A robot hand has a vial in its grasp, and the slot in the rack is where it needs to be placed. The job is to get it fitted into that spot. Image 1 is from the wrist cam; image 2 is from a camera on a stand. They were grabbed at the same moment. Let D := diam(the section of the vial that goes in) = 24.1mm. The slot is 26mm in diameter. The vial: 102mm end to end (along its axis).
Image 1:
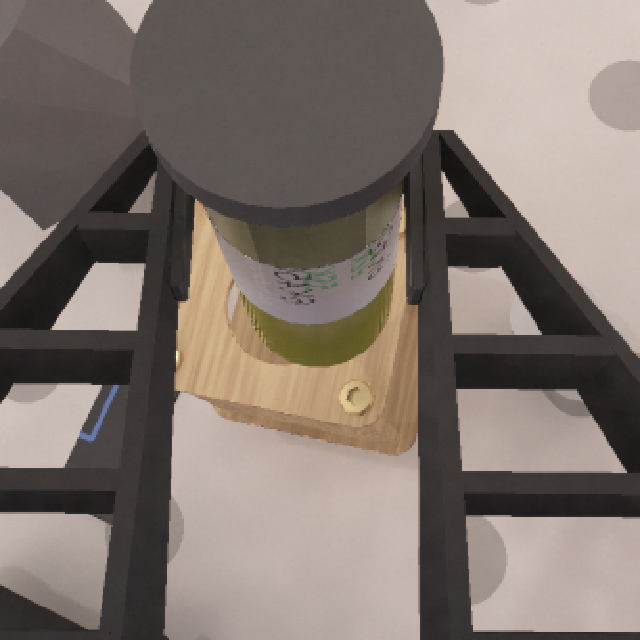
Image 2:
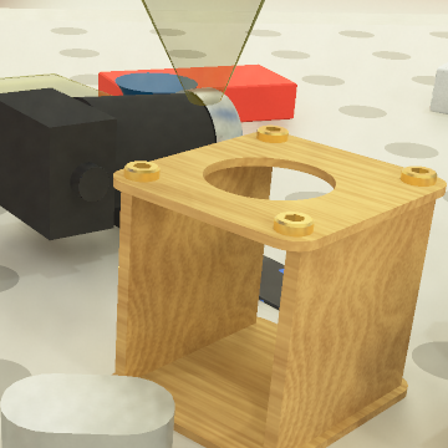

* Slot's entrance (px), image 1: (285, 302)
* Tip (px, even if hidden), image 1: (323, 326)
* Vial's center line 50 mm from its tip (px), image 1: (311, 240)
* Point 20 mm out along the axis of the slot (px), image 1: (259, 275)
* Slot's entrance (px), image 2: (269, 177)
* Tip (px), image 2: (205, 98)
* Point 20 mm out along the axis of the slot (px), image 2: (280, 73)
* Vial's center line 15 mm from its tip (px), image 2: (204, 17)
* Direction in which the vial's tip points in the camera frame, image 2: [0.05, 0.79, 0.62]
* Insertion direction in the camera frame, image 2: [-0.04, 0.87, 0.49]
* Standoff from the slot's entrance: 1.60 cm
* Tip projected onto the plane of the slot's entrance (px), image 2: (199, 183)
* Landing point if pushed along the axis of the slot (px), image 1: (340, 344)

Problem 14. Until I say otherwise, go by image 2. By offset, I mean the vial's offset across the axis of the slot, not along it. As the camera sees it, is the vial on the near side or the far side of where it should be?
the near side

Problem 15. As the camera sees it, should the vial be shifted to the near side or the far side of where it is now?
the far side

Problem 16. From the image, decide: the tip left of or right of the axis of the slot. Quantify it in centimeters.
Left, 1.33 cm

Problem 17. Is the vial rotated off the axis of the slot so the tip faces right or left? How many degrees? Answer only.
Right, 4 degrees

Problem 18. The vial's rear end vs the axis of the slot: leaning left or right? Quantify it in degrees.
Left, 4 degrees

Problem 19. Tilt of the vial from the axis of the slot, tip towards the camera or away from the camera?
Away

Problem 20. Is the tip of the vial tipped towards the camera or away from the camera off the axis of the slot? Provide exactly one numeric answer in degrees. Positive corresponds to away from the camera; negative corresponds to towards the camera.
10

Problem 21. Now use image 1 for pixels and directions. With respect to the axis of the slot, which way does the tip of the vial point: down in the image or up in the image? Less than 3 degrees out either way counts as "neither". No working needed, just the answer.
neither
